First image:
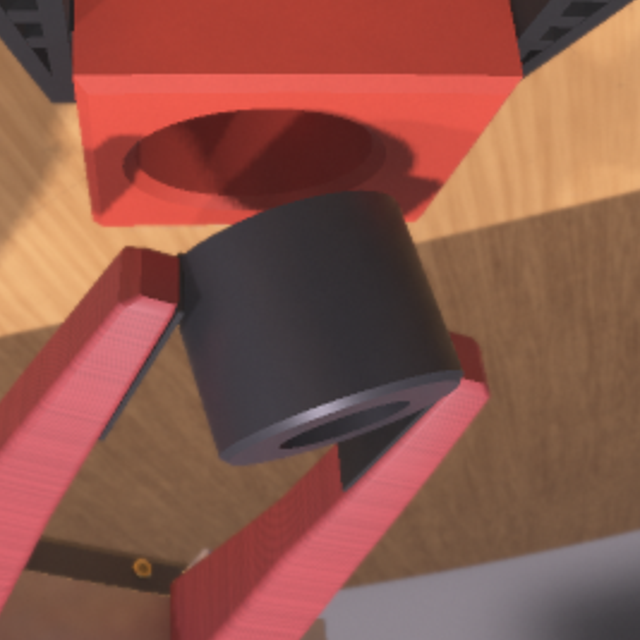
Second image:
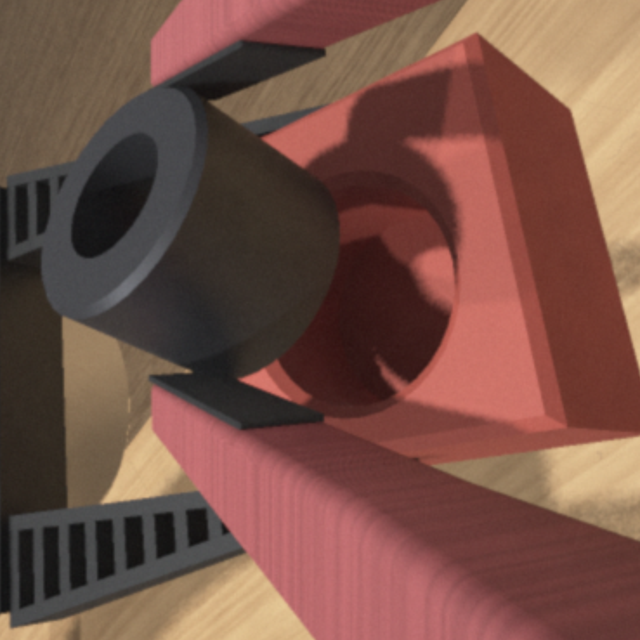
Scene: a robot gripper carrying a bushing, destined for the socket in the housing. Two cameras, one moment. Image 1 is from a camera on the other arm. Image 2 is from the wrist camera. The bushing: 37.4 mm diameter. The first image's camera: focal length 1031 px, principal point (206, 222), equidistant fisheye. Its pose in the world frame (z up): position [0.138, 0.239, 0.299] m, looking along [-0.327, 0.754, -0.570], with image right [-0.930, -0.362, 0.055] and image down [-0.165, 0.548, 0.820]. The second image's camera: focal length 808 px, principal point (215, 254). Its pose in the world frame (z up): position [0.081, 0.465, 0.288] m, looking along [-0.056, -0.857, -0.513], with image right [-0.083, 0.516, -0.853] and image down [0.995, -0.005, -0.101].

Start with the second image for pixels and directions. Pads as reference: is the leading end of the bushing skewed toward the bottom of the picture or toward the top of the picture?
down

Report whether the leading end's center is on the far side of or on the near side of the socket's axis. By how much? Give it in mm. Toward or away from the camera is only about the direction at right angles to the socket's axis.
7.3 mm to the far side

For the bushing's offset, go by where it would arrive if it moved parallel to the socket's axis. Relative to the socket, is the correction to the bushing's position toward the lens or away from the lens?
Toward the lens

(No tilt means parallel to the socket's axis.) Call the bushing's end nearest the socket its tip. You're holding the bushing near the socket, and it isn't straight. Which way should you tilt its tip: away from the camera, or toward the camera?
away

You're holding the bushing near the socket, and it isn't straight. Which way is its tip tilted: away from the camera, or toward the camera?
toward
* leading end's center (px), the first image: (283, 248)
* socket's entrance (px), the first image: (254, 165)
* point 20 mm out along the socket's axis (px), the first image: (261, 283)
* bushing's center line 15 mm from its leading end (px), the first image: (315, 340)
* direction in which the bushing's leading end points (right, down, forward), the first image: [-0.29, -0.89, 0.35]
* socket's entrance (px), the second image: (344, 291)
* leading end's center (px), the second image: (250, 271)
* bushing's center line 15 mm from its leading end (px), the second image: (182, 233)
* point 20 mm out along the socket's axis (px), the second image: (270, 272)
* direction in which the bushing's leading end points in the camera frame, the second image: [0.72, 0.40, 0.57]
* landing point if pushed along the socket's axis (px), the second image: (310, 286)
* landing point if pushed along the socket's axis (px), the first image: (276, 148)
